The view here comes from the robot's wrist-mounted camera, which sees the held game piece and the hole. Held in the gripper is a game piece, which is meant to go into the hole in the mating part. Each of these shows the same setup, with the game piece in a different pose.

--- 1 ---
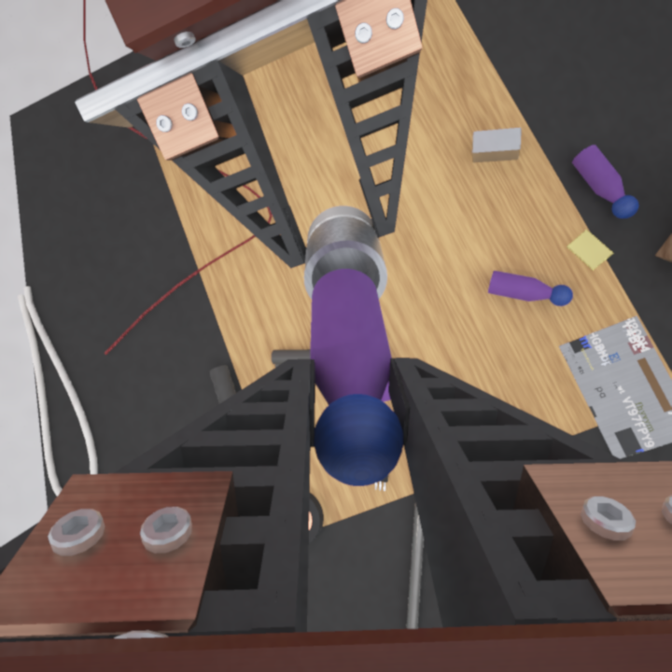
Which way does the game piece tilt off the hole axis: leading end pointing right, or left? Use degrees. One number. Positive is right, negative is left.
-1
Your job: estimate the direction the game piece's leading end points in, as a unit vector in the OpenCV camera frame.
[-0.03, -0.58, 0.82]

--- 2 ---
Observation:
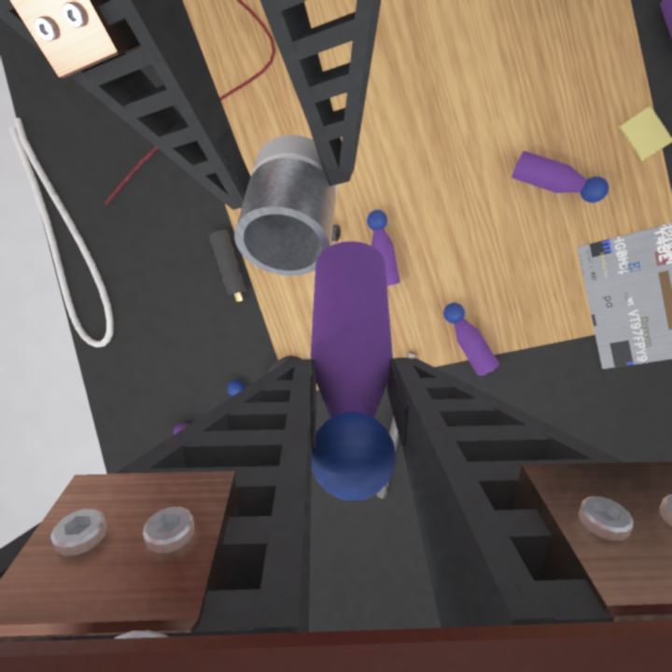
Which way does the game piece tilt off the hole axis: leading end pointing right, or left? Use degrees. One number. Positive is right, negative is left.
-4
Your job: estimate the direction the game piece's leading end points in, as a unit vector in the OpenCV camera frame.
[0.01, -0.80, 0.60]

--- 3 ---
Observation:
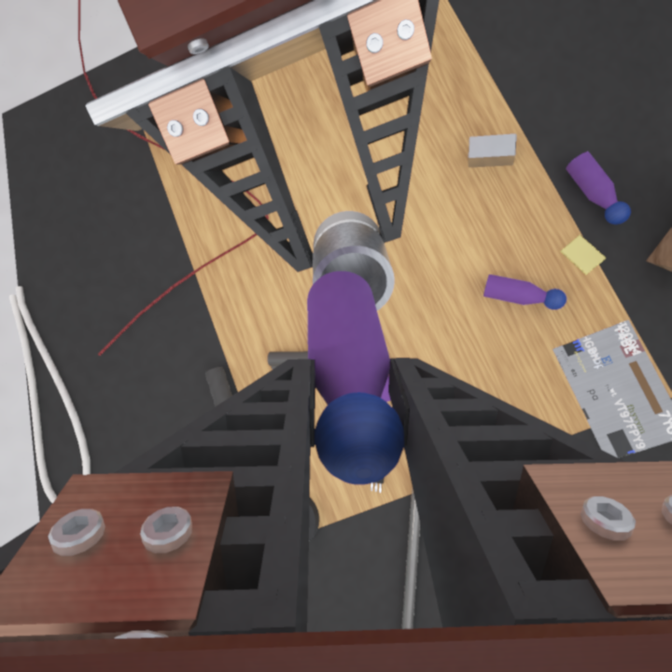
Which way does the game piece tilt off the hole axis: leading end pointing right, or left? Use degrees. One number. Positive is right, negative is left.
-2
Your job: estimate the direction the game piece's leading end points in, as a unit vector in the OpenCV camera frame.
[-0.06, -0.56, 0.83]

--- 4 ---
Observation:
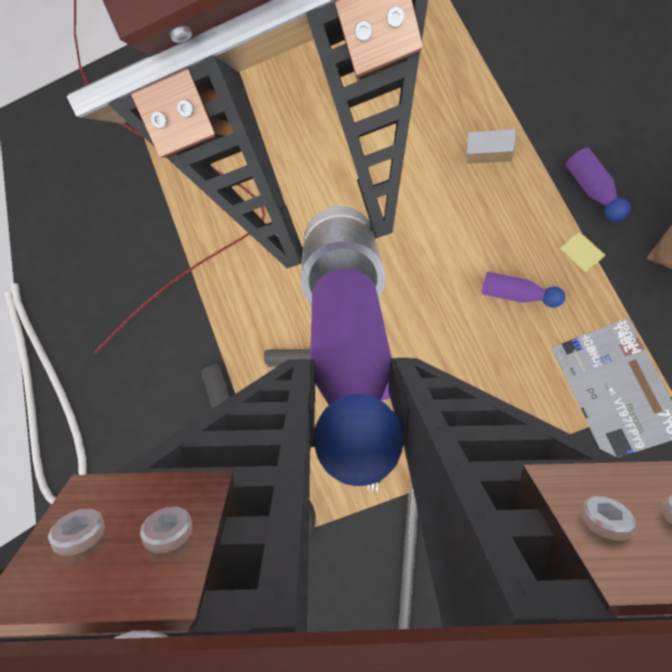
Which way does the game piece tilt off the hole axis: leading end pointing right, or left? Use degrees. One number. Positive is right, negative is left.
0
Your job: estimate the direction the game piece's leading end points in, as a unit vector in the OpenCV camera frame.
[-0.03, -0.58, 0.82]

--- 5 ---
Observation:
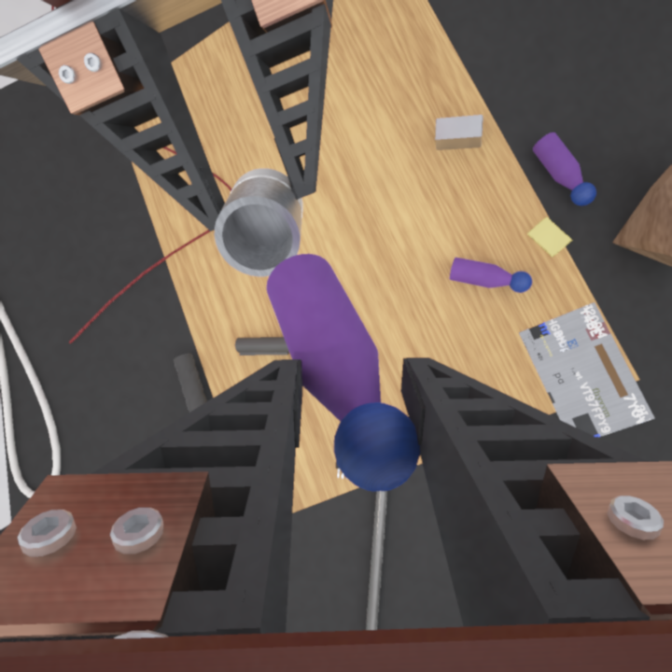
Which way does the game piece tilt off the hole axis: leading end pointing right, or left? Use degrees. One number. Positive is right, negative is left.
-20
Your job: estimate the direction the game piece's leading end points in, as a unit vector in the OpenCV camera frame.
[-0.34, -0.69, 0.64]

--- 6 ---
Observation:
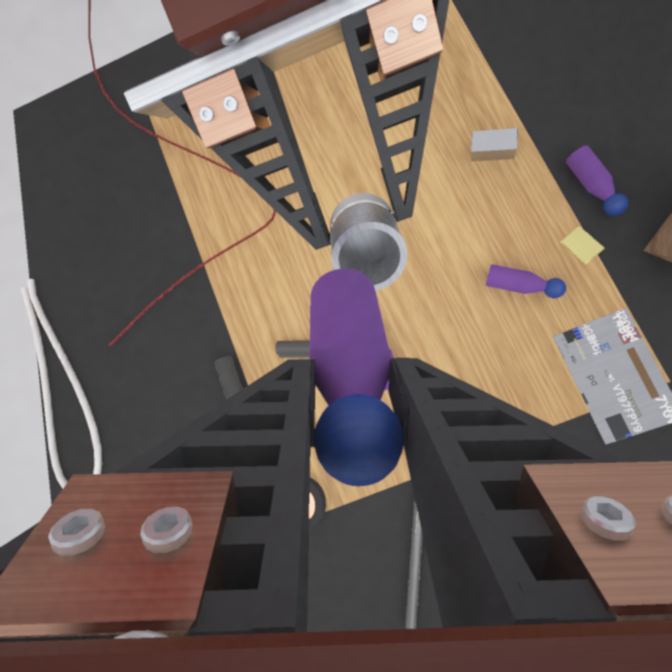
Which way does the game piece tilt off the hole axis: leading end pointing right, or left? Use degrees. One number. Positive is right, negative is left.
0
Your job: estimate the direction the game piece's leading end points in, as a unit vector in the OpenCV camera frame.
[-0.04, -0.58, 0.82]

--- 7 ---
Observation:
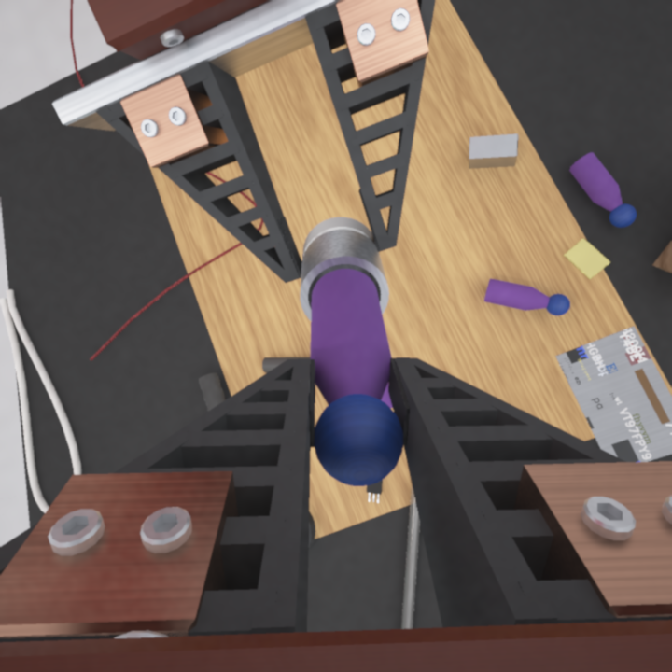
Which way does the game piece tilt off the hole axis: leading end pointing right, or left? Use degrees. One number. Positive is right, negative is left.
0
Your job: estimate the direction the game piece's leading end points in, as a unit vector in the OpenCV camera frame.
[-0.03, -0.58, 0.82]
